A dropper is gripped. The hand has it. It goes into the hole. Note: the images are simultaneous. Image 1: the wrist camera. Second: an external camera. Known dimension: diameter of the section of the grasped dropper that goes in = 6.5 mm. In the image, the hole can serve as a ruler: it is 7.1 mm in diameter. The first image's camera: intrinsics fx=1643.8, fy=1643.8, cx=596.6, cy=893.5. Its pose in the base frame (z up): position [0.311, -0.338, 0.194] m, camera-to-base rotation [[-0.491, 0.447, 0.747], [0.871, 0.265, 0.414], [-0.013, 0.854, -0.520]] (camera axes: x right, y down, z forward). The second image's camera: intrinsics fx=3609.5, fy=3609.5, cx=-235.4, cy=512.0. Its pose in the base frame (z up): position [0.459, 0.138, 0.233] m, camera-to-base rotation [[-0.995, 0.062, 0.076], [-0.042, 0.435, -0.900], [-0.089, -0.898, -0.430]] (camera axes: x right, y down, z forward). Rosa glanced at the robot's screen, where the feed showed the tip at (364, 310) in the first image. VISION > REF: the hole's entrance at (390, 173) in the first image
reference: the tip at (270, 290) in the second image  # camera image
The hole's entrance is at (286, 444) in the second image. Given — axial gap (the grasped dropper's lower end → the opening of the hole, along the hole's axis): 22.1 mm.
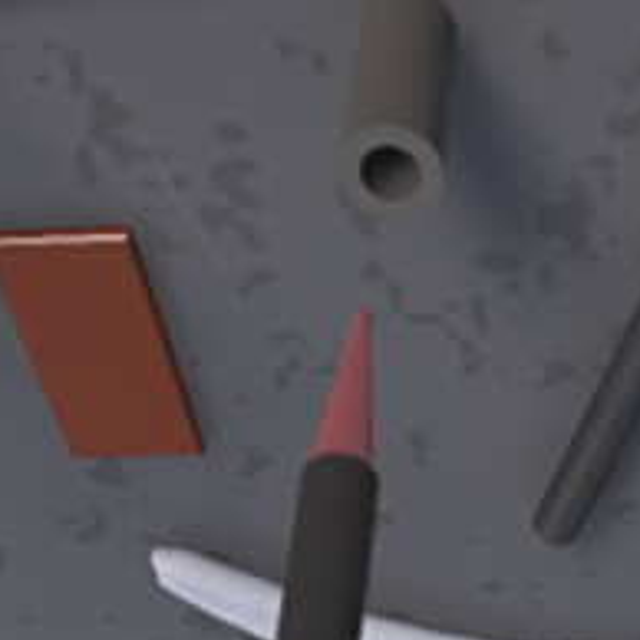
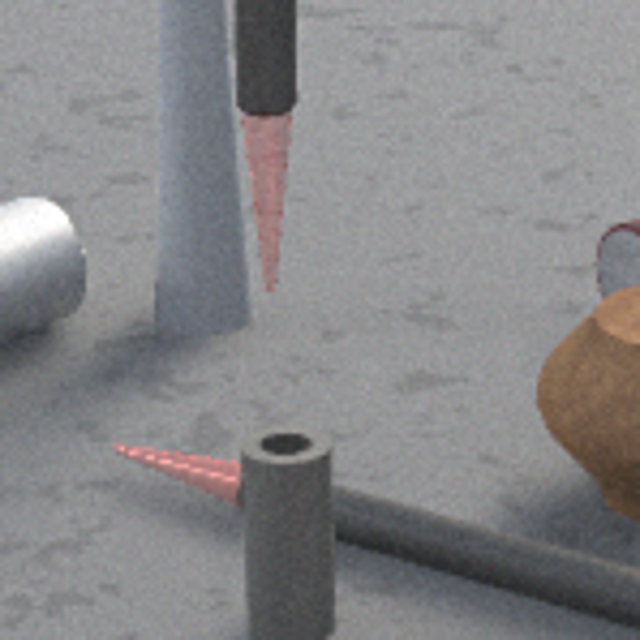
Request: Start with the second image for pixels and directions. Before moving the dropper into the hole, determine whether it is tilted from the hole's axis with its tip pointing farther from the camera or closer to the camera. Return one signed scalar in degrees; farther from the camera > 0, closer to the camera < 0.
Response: -1
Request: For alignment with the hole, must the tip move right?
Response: Yes
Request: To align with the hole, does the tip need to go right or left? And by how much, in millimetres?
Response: Right, 1.4 mm
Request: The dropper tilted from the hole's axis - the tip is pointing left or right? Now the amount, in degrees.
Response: Left, 1°
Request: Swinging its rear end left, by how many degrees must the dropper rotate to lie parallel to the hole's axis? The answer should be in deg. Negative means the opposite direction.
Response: 1
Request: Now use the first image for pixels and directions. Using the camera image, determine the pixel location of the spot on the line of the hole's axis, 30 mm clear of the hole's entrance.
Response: (367, 354)
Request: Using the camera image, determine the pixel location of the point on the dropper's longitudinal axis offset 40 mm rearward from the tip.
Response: (325, 589)
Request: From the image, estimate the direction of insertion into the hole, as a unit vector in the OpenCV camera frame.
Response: [0.01, -0.85, 0.52]
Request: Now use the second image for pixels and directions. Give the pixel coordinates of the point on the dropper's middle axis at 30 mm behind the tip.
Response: (266, 71)
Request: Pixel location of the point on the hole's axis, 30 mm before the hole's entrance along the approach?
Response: (279, 234)
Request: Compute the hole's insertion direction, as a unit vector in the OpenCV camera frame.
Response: [0.09, 0.90, 0.43]
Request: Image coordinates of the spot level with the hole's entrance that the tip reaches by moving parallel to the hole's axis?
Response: (275, 443)
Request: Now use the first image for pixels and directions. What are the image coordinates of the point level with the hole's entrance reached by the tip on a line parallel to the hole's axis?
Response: (381, 181)
